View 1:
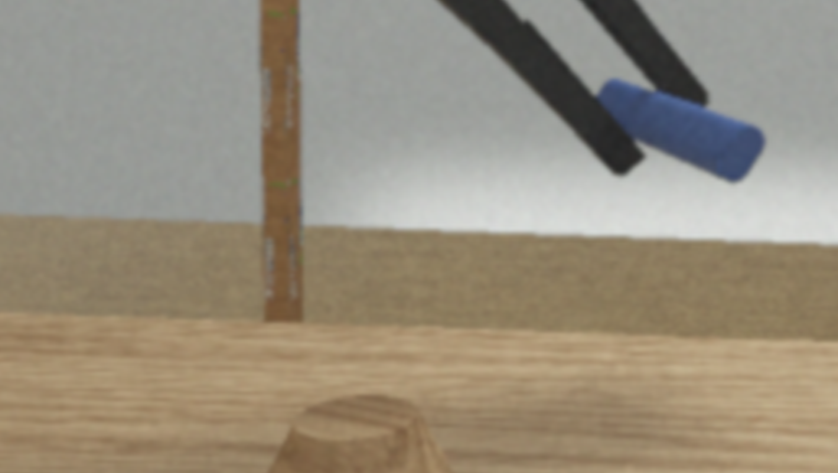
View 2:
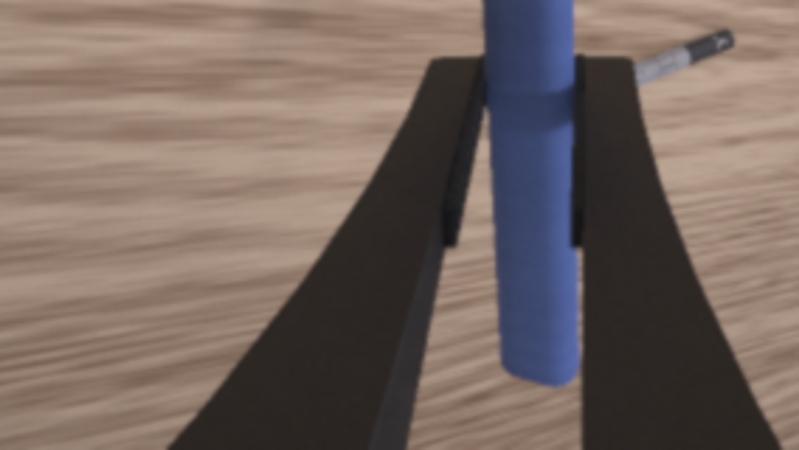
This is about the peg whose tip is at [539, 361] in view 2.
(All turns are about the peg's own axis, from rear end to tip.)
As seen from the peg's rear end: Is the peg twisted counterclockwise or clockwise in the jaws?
Clockwise

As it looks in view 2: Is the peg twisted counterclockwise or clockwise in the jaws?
Clockwise

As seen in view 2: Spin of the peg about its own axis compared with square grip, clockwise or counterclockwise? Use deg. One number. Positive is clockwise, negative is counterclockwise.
17

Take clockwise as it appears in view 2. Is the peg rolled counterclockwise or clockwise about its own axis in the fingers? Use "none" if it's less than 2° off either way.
Clockwise
